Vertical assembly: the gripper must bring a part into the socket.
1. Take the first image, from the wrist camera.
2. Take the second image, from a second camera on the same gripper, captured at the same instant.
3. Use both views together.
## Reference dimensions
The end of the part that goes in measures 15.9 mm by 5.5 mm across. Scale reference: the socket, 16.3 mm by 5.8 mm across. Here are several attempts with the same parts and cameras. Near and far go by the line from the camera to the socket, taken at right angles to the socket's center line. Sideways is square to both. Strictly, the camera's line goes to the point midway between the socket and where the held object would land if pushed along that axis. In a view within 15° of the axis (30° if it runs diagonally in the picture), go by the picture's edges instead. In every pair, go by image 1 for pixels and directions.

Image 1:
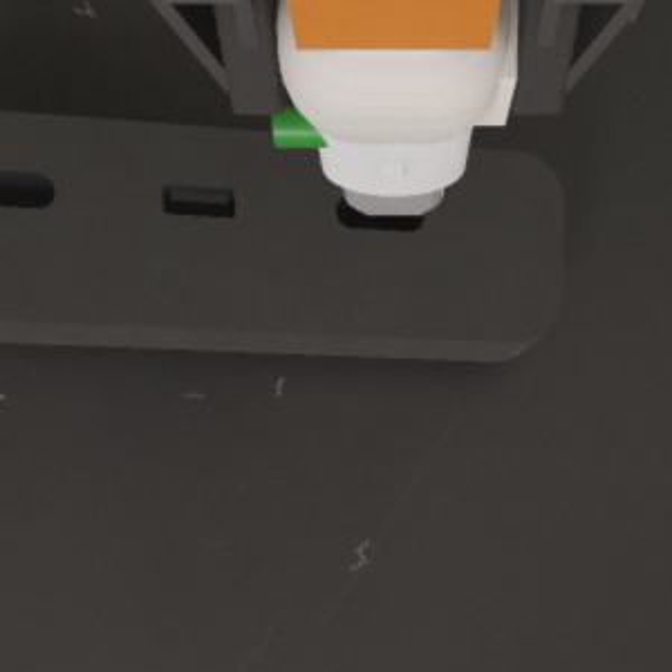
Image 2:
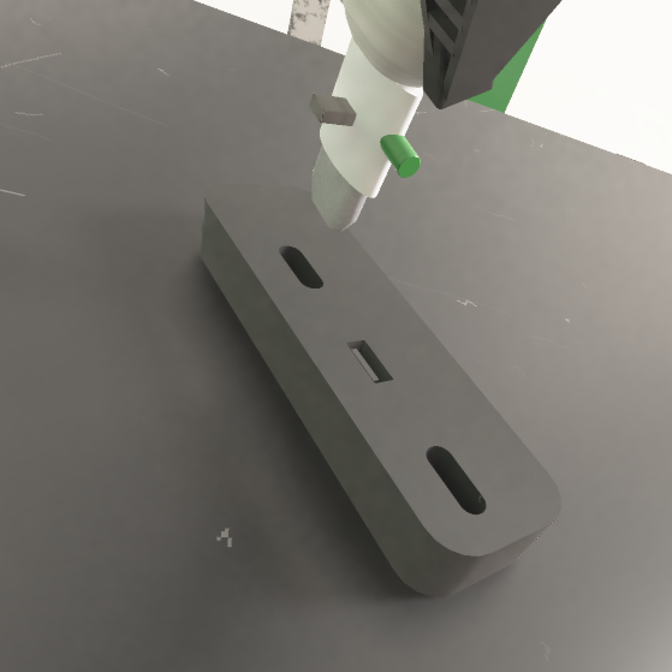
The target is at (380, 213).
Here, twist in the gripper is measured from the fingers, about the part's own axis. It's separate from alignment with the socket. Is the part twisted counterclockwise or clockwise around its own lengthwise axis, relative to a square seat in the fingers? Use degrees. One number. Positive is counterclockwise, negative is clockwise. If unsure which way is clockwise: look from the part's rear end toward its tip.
0
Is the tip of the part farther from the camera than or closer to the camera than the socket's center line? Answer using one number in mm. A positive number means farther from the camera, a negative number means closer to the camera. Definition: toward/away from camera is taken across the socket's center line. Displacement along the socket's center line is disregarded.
-3.2
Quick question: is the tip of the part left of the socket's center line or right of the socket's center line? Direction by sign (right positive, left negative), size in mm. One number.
1.5
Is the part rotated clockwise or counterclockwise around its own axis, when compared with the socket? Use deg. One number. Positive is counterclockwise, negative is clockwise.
0
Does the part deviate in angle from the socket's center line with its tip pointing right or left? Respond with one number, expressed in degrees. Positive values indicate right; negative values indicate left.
8

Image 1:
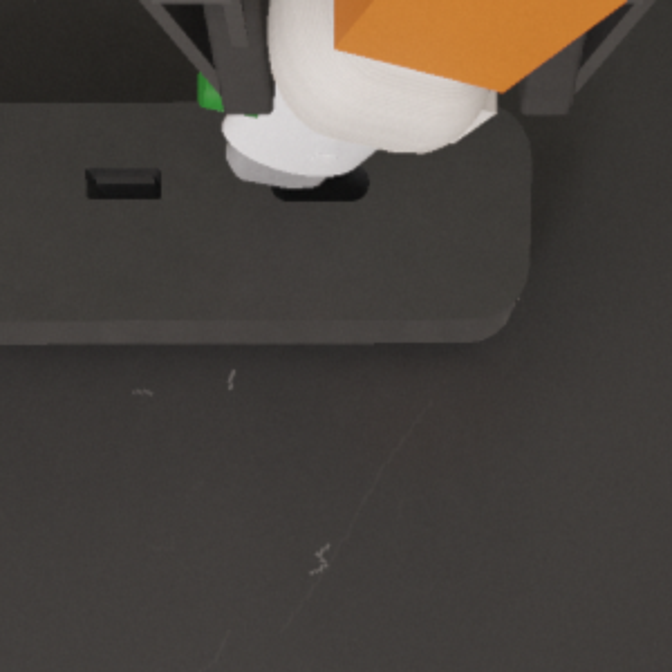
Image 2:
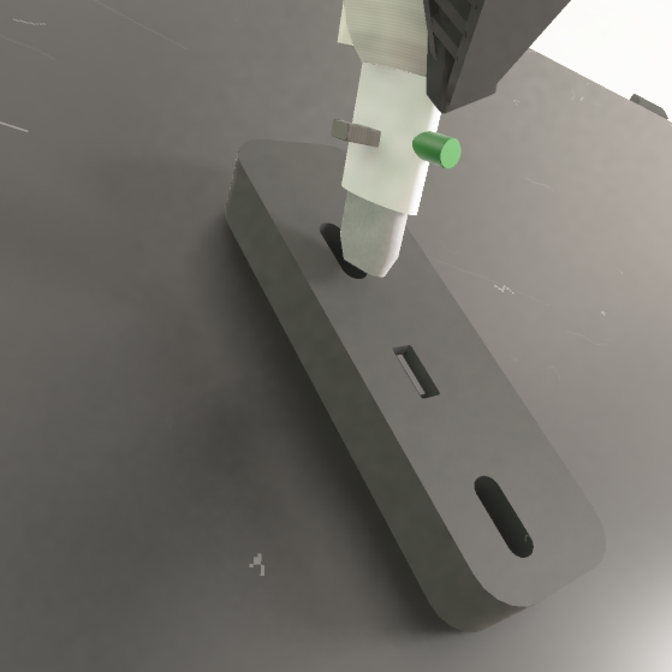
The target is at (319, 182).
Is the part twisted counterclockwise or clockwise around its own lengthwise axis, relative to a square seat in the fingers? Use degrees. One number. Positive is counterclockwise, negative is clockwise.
-1
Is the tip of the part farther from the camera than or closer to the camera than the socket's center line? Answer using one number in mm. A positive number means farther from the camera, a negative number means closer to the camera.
2.5
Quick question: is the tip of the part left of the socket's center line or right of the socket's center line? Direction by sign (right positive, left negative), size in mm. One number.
-7.6
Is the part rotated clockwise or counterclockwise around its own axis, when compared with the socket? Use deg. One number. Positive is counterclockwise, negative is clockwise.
0
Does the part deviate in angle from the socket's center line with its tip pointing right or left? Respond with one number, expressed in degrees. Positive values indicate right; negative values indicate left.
-23

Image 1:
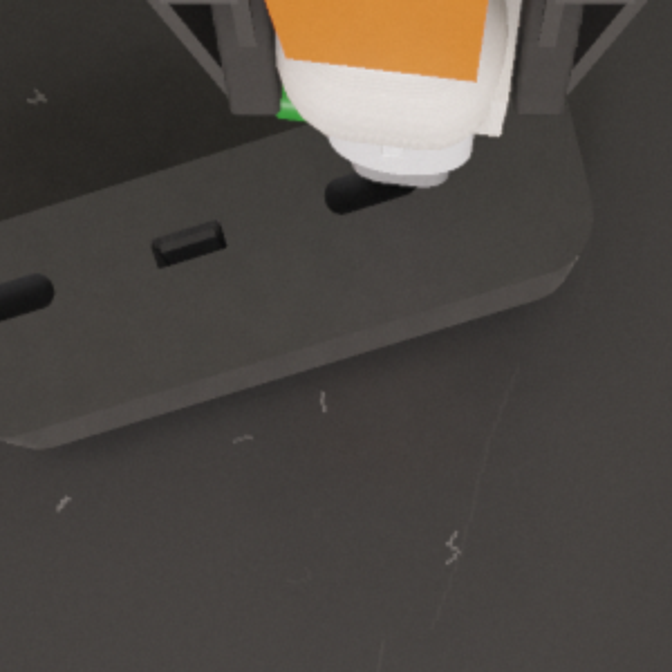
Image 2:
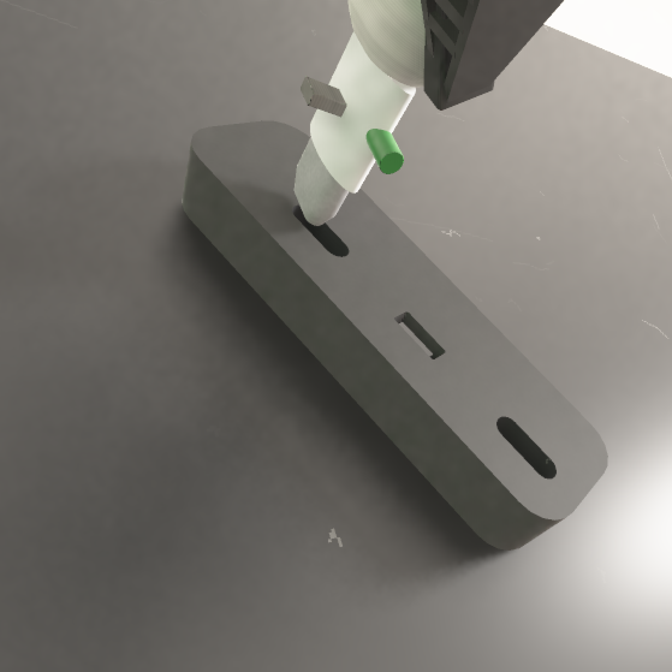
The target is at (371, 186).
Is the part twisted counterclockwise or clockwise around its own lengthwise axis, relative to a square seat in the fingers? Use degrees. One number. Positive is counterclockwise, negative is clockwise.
-7
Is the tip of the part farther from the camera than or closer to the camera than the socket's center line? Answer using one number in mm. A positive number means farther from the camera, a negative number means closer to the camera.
1.4
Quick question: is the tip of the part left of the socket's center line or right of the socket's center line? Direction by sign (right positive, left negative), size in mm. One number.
5.1
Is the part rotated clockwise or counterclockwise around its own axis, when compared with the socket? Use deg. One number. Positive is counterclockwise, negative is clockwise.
-23
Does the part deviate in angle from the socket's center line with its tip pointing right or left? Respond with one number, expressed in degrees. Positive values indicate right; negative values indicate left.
2

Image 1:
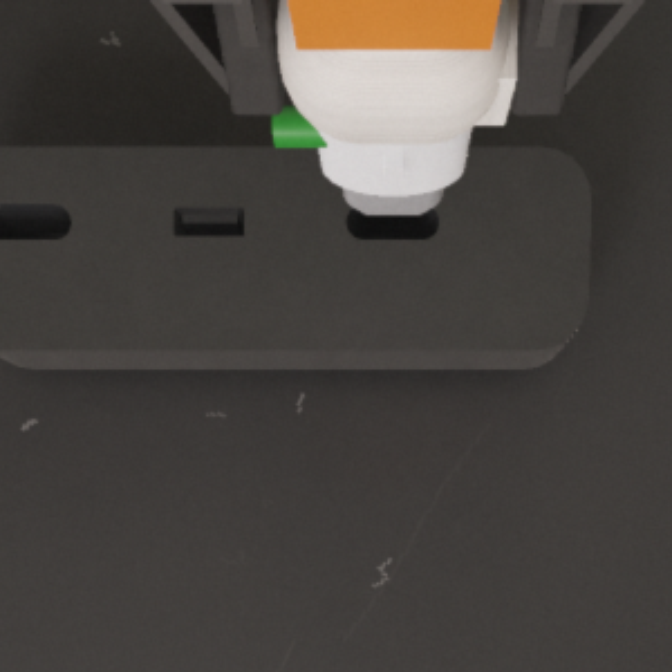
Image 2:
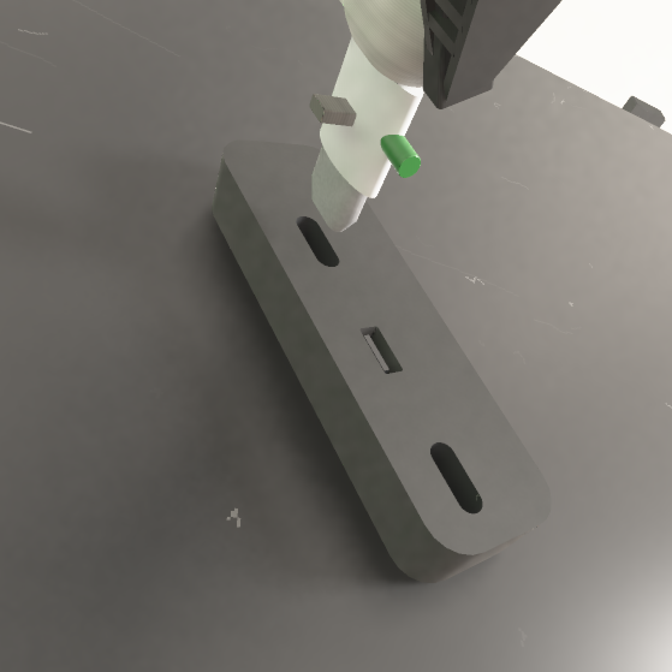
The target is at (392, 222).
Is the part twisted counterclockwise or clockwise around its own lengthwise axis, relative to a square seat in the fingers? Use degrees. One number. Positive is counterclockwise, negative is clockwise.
0
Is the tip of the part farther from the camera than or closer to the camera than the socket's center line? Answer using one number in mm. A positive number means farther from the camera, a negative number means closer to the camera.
0.1
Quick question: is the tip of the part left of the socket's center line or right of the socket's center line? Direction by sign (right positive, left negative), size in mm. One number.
0.1
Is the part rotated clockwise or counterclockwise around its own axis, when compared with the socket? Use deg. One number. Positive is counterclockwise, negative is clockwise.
0
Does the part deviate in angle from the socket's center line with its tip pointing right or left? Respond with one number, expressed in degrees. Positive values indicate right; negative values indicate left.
0

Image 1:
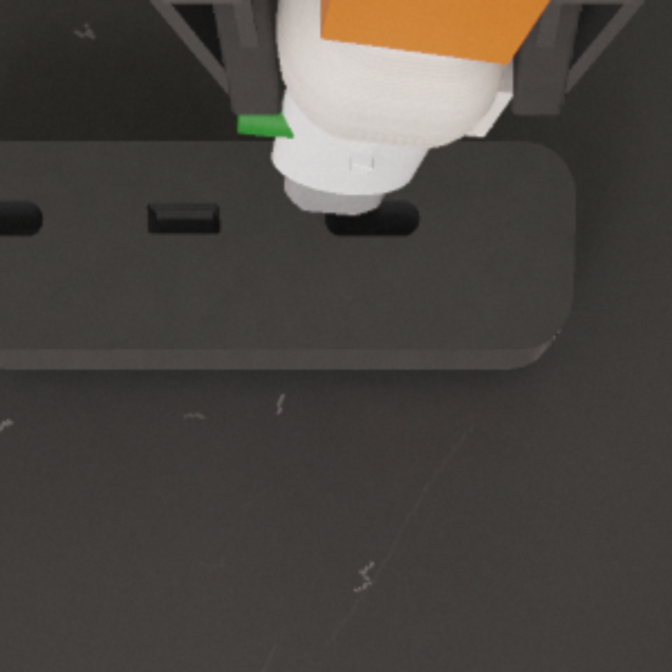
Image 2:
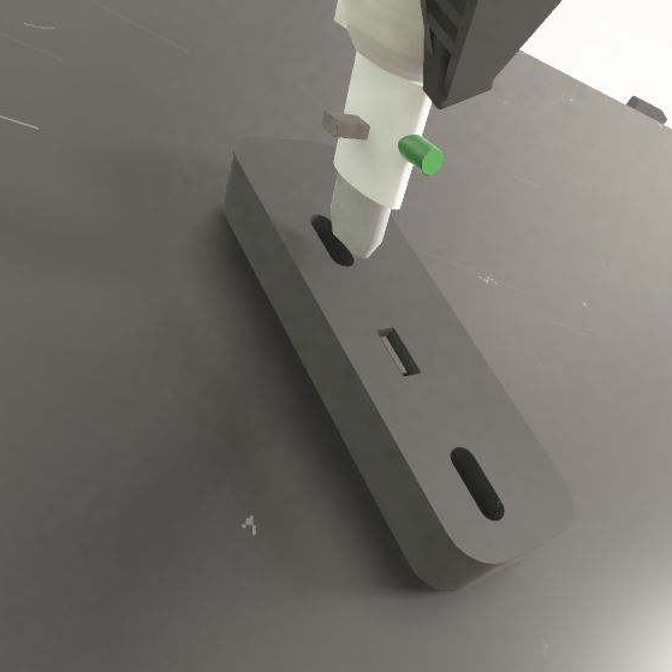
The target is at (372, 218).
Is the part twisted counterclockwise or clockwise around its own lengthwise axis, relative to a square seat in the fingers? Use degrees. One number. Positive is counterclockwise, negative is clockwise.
1
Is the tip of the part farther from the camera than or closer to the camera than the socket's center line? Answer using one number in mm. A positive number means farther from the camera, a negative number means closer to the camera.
1.7
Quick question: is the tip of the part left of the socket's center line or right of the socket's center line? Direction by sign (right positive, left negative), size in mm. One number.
-6.7
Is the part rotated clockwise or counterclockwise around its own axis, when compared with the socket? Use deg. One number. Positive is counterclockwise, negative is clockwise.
0
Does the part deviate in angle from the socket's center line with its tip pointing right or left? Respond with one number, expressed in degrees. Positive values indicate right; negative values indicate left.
-14

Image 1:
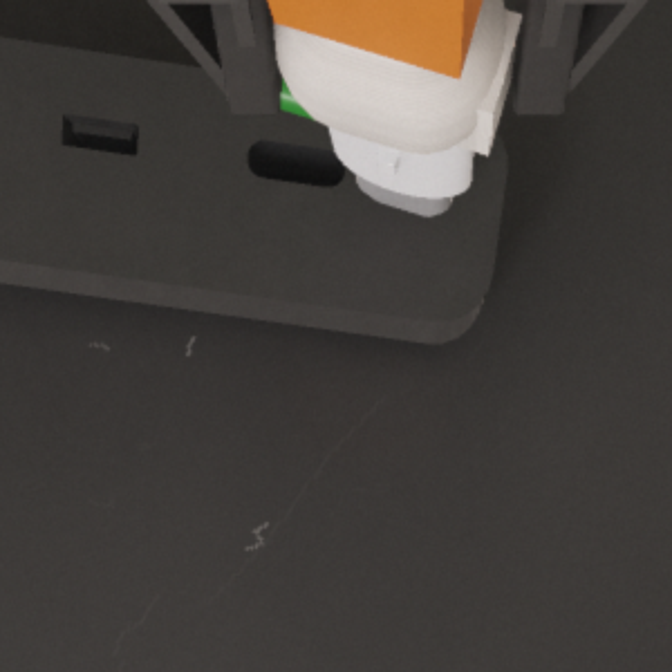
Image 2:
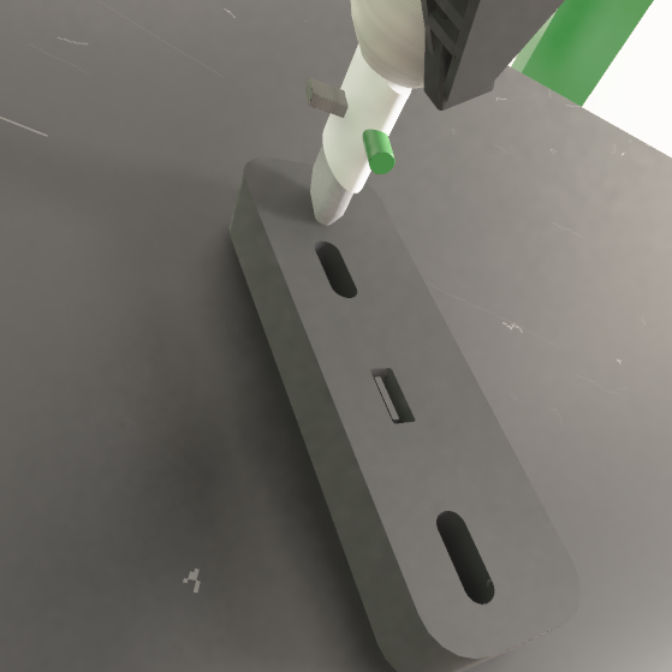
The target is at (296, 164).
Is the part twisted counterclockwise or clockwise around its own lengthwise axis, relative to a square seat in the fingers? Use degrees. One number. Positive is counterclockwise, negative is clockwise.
-17
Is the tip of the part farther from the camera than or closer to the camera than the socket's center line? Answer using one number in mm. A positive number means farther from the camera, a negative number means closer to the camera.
-6.6
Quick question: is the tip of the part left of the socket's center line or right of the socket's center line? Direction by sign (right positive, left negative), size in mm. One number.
17.6
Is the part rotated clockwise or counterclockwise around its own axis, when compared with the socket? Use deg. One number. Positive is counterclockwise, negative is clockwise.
-10
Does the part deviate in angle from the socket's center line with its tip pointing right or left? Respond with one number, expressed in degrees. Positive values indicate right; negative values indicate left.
4
